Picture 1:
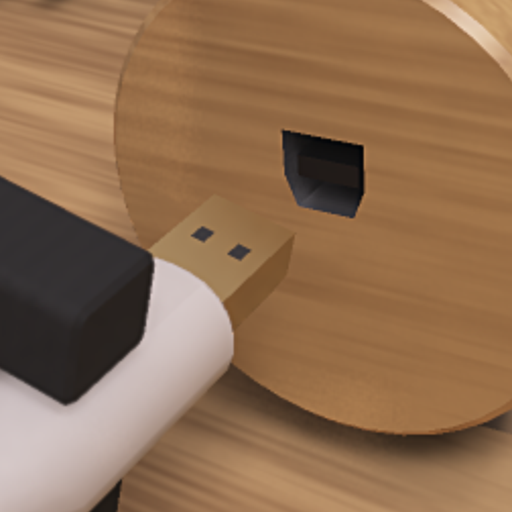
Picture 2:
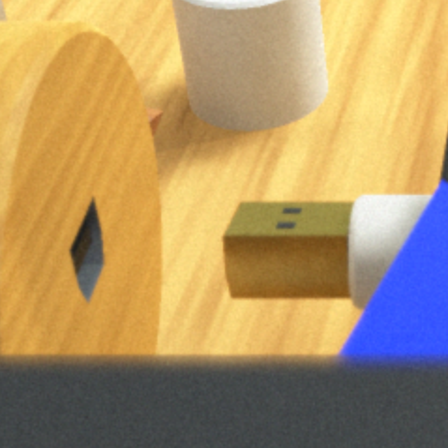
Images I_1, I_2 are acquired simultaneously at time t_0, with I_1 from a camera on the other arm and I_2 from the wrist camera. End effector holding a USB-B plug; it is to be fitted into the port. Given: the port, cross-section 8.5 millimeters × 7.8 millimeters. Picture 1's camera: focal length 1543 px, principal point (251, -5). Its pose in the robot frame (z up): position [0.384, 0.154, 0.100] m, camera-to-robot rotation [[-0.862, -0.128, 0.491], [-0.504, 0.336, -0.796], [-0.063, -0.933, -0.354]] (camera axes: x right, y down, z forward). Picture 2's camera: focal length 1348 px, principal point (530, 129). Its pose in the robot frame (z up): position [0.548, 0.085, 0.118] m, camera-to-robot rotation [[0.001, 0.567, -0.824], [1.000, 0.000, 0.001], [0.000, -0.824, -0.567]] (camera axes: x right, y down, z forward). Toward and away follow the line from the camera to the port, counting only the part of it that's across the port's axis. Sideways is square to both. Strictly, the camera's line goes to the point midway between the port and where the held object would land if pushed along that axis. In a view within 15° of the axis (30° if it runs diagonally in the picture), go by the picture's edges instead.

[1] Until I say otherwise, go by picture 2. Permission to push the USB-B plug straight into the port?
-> No. Twist the USB-B plug 14 degrees anticlockwise, as seen from its back end. Then guide it straight in.
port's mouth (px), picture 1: (323, 175)
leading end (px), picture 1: (249, 246)
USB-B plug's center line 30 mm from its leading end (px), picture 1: (33, 446)
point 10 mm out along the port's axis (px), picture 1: (270, 224)
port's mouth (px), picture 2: (89, 253)
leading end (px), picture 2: (233, 252)
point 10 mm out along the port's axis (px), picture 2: (191, 253)
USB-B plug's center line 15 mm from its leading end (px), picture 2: (386, 252)
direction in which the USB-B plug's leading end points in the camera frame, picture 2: [-1.00, 0.00, 0.00]
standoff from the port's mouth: 0.014 m
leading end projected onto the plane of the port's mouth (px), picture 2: (89, 252)
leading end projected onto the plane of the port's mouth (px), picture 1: (325, 175)
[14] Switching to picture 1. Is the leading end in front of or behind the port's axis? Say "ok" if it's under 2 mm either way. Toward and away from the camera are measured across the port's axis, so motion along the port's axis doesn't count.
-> ok
